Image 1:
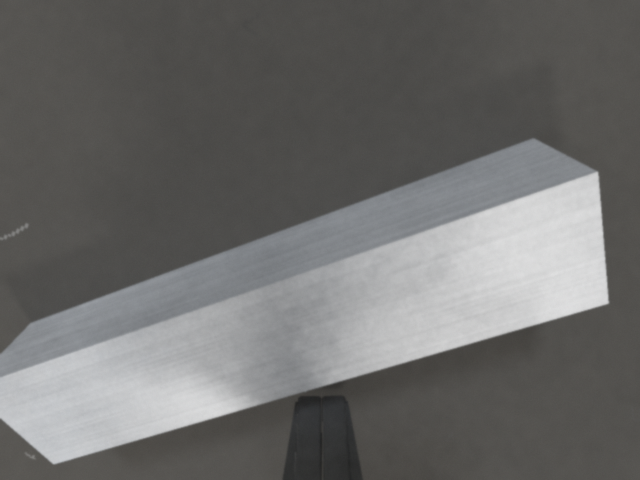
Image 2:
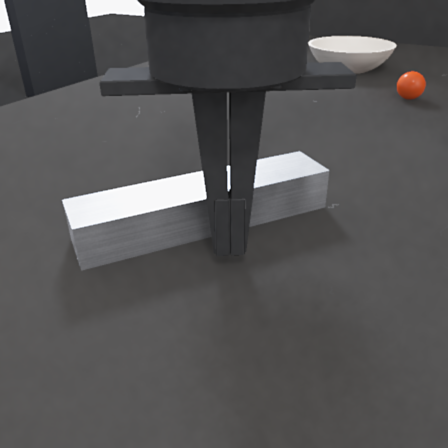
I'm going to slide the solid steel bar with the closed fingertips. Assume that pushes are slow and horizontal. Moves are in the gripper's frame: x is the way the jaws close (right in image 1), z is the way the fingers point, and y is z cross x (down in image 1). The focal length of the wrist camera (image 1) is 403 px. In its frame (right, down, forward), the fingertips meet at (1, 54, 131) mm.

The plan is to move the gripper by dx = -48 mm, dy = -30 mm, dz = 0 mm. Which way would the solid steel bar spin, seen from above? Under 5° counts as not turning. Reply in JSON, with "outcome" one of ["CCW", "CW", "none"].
{"outcome": "CW"}
